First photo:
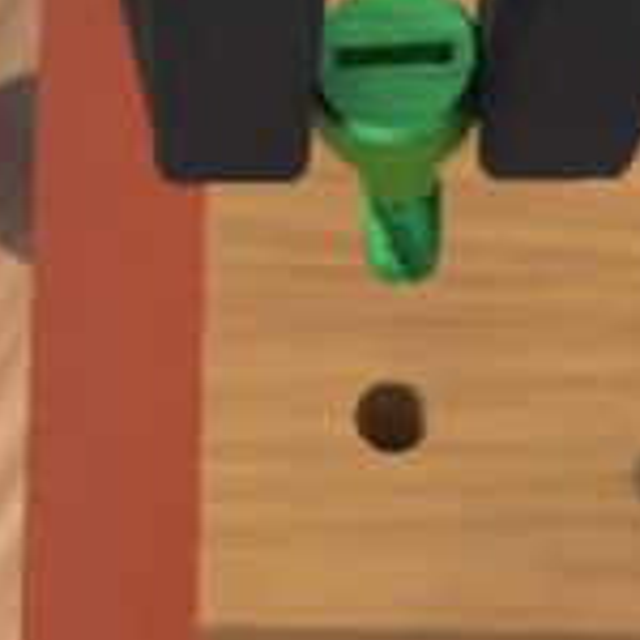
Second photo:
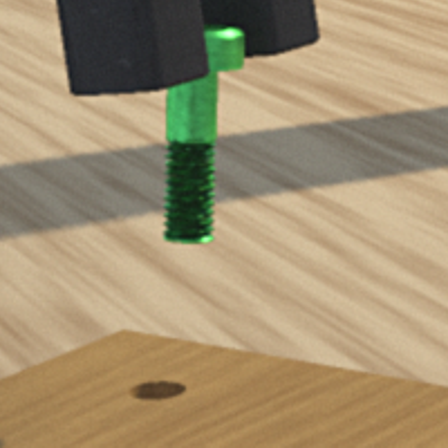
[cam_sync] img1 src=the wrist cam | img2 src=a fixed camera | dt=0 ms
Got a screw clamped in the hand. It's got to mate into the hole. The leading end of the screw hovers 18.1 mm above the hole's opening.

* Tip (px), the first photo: x=403, y=252
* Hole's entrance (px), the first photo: x=392, y=417
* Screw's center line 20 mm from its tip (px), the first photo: x=396, y=93
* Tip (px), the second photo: x=188, y=240
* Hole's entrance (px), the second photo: x=156, y=390
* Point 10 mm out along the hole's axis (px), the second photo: x=152, y=305
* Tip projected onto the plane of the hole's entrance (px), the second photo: x=196, y=394
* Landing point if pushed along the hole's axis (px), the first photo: x=383, y=362
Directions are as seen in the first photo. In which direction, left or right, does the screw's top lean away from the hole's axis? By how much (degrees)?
Left, 7 degrees
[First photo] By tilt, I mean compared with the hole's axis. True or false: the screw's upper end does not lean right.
true
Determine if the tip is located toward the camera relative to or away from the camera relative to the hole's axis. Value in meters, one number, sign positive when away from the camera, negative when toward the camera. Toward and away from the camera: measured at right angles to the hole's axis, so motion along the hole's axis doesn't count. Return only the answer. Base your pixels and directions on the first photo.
0.0048
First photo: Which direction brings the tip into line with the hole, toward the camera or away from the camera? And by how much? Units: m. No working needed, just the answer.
Toward, 0.0048 m
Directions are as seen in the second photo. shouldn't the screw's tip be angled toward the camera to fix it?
no
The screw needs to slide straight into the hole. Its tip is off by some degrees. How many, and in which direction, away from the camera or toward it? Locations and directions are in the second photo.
6 degrees, toward the camera.
